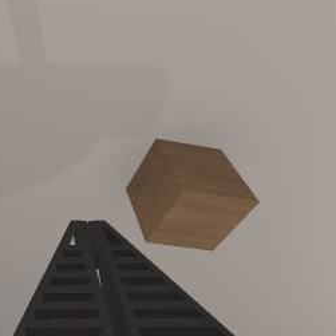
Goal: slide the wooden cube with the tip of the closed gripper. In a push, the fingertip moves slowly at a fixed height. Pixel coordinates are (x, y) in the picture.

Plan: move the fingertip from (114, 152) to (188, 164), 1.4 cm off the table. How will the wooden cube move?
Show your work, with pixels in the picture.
In the picture, it goes mostly right.
The center of mass is at (184, 194). Projected to the push's height, it's at (177, 182).
The push's line passes above the center of mass.
Pushing right, above the center of mass, turns it clockwise.
Answer: It slides, and turns clockwise by about 55° (seen from above).
